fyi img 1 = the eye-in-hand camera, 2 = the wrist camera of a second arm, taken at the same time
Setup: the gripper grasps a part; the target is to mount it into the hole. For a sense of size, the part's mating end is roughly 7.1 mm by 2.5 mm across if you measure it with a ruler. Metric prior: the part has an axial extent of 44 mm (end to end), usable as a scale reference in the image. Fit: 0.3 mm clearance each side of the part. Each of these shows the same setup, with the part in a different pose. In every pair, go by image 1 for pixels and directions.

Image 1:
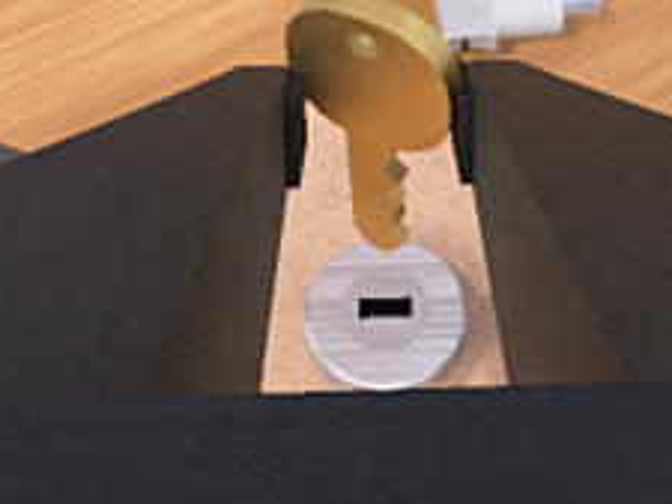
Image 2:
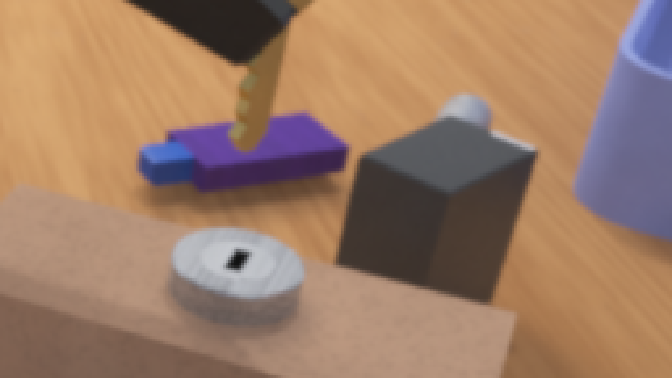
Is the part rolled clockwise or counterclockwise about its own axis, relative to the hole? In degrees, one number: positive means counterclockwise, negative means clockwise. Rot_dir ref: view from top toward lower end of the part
-29

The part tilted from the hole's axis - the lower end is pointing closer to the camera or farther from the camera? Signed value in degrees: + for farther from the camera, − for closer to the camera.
-2

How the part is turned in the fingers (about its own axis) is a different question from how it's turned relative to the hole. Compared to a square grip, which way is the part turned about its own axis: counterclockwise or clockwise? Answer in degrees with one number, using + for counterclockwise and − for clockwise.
-29

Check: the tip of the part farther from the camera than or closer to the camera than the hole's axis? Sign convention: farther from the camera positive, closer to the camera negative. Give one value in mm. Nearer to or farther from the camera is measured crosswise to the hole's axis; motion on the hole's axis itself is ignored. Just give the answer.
-2.3

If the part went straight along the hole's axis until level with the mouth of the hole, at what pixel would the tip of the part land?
(385, 323)

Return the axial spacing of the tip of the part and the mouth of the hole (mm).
21.5

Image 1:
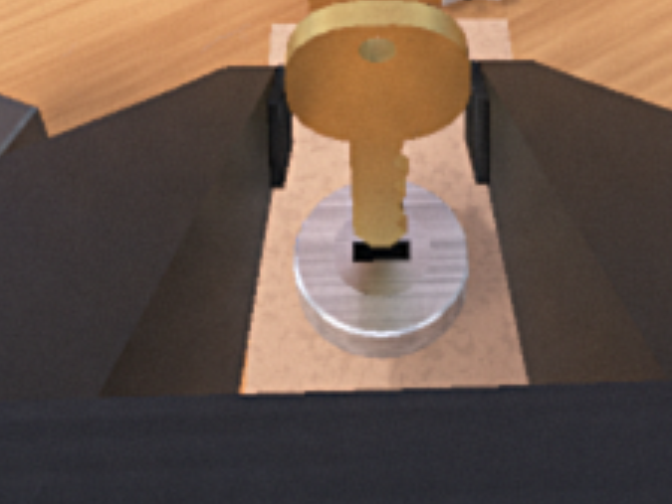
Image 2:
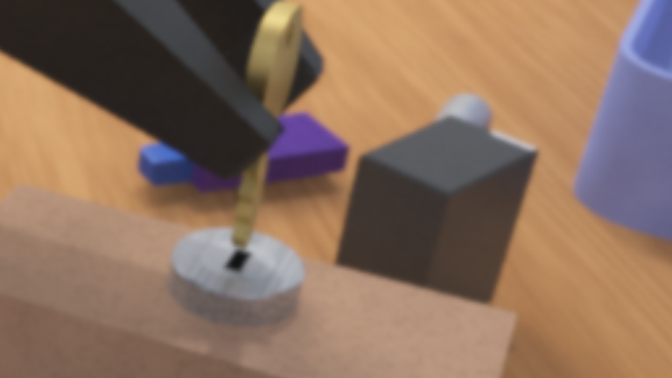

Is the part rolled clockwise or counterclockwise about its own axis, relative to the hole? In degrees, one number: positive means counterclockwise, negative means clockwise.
0

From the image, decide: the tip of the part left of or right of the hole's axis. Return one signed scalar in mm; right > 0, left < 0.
0.0

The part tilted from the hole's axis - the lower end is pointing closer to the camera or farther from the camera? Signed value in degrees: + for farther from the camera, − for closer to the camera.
0

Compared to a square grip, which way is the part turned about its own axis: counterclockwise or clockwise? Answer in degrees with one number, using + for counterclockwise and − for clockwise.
0

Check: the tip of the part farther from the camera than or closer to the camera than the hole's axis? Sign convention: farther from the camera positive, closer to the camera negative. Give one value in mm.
0.0

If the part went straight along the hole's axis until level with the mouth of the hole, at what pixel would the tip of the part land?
(381, 251)

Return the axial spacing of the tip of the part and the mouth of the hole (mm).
3.2

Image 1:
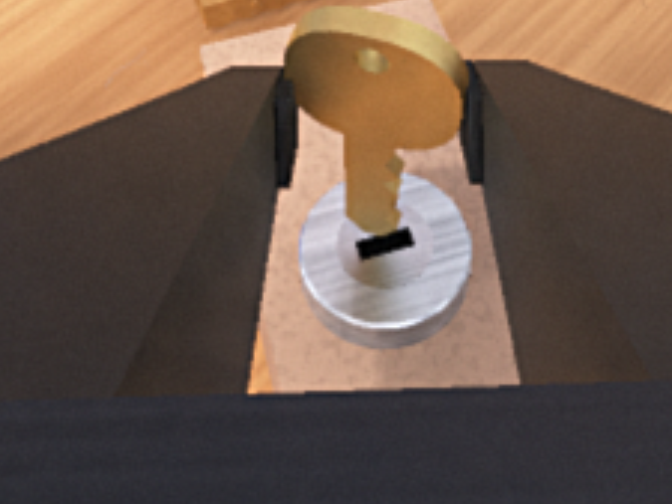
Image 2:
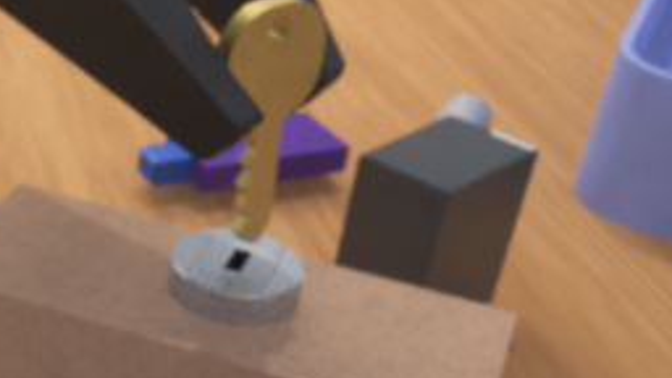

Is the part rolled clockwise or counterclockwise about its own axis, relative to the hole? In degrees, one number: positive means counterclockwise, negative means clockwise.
-33

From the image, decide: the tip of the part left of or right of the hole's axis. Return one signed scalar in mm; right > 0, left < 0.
-1.4

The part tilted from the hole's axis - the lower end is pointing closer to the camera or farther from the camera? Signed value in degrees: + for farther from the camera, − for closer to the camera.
3

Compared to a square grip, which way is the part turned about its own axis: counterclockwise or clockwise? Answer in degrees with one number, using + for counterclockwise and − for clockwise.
-18

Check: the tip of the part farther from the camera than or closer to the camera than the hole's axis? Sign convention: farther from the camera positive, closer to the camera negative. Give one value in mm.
0.4

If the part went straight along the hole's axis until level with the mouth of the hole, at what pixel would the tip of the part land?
(374, 241)

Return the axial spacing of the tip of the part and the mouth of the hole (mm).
4.0

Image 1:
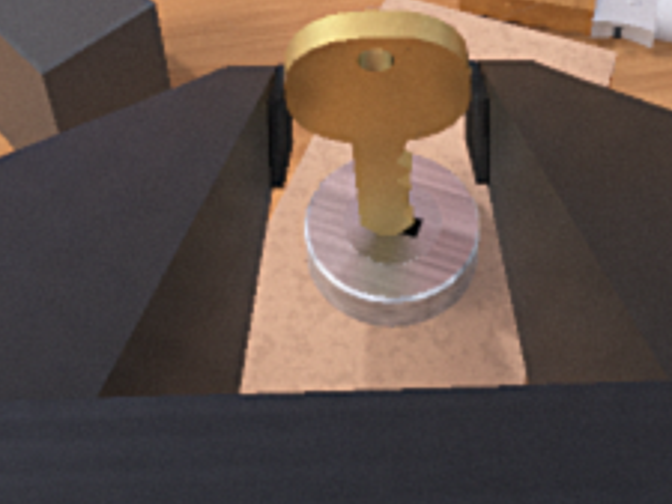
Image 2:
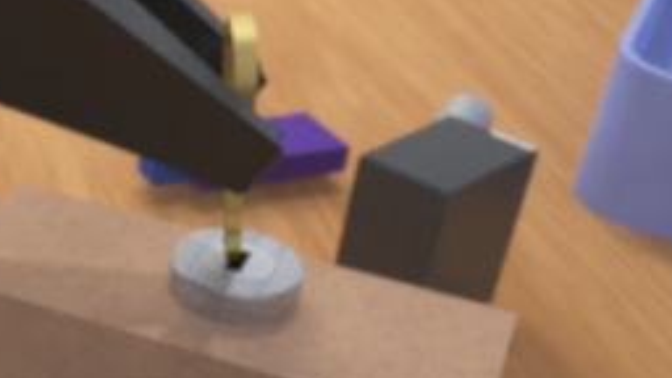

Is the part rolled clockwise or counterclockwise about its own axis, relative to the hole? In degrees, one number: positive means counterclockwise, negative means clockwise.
22

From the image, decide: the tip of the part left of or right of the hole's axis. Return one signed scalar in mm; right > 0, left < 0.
-0.6

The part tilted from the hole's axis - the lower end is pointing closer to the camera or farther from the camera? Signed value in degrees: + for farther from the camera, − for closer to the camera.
6

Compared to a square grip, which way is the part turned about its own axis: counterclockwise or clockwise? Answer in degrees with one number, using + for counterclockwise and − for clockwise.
0

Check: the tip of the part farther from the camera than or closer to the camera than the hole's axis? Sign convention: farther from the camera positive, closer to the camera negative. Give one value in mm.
-1.1

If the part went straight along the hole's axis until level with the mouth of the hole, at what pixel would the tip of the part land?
(388, 228)

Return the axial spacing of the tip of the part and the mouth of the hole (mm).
0.3

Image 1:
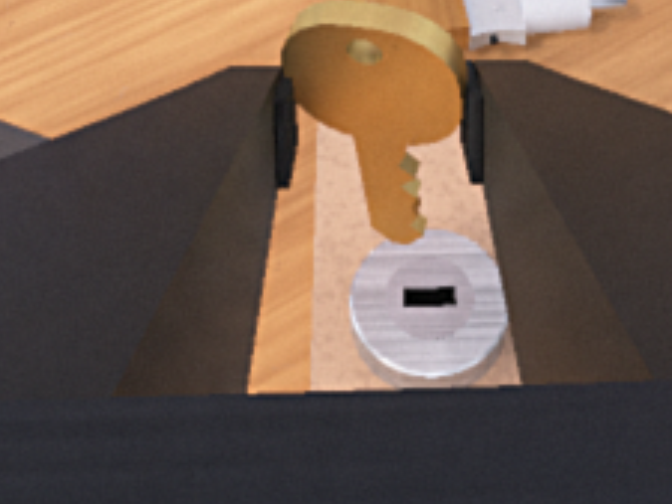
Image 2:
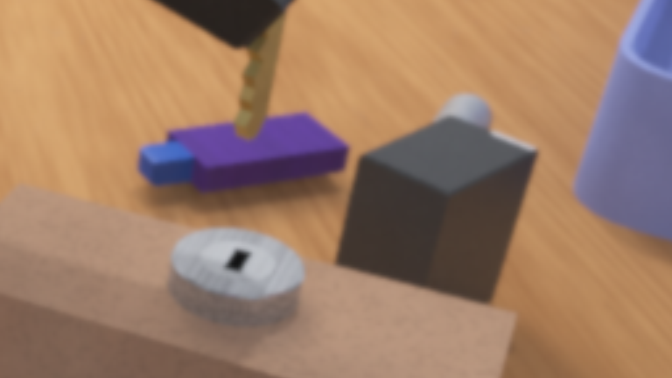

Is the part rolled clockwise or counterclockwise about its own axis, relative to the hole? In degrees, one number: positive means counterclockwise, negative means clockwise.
-16

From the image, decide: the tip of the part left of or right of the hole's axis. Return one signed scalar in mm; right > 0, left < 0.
-3.9

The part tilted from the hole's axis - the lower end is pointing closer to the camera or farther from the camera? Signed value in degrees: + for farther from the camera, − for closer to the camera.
1

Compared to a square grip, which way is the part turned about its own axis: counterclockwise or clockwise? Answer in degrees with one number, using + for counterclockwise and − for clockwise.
-16

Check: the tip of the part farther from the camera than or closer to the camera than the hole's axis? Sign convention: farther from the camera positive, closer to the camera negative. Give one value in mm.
-3.3

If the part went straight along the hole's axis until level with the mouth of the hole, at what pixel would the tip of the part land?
(402, 318)

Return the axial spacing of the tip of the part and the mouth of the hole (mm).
21.8

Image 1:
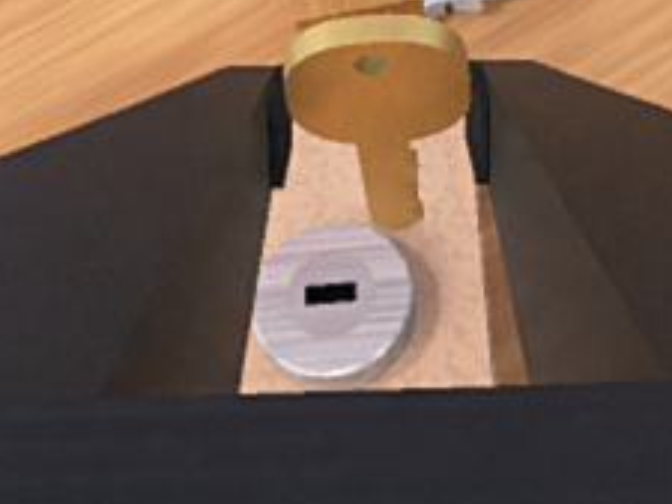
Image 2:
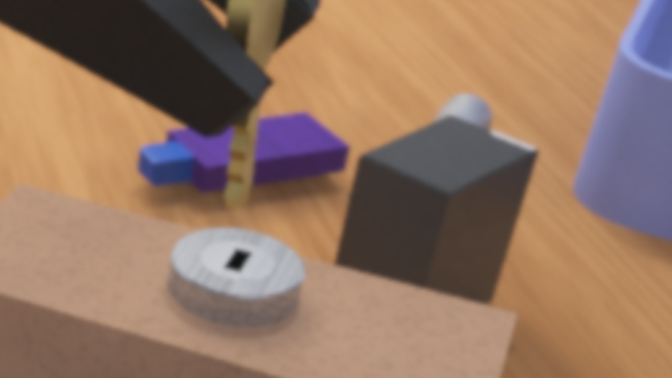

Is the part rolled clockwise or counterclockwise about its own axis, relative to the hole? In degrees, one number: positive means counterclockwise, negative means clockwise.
0

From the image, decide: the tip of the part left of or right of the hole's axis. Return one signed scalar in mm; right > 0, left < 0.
11.7

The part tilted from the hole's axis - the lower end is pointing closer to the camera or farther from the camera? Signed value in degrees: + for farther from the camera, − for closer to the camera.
3

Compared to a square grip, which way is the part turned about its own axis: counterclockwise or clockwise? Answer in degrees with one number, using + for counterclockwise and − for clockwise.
0

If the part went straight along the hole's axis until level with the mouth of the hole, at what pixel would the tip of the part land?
(413, 282)

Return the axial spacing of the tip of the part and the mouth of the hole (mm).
17.3
